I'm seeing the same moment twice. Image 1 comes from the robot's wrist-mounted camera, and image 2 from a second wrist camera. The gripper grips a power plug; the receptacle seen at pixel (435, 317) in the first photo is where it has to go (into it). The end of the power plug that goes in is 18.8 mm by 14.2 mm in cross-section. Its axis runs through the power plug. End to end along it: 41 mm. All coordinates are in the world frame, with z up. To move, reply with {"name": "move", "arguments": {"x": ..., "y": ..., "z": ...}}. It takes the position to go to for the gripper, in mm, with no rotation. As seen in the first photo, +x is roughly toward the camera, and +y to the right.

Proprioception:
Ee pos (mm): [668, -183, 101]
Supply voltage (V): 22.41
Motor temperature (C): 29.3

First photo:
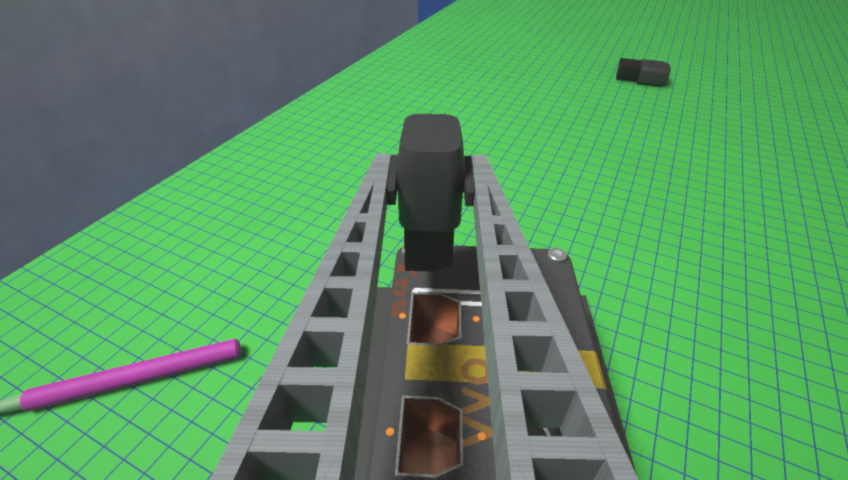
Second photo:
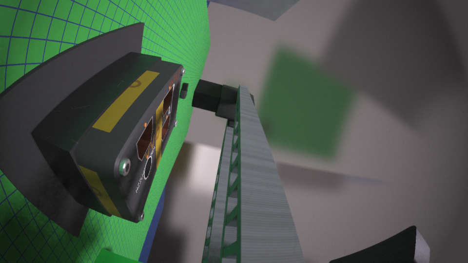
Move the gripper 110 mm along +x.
{"name": "move", "arguments": {"x": 778, "y": -183, "z": 101}}

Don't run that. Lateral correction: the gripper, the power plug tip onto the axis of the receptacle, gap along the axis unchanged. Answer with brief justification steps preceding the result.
Now at [668, -183, 101]
Move by [14, 2, 0]
x: 668 + 14 = 682
y: -183 + 2 = -181
z: 101 + 0 = 101
So: {"name": "move", "arguments": {"x": 682, "y": -181, "z": 101}}
